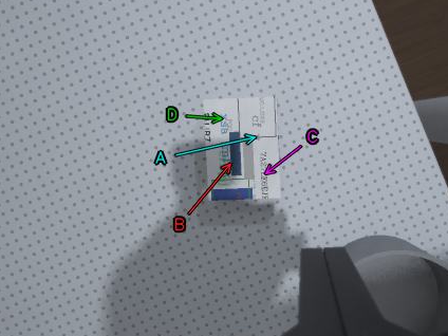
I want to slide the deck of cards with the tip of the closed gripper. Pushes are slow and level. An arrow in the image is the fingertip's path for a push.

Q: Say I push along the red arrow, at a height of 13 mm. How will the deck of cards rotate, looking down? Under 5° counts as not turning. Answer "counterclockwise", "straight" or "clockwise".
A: counterclockwise
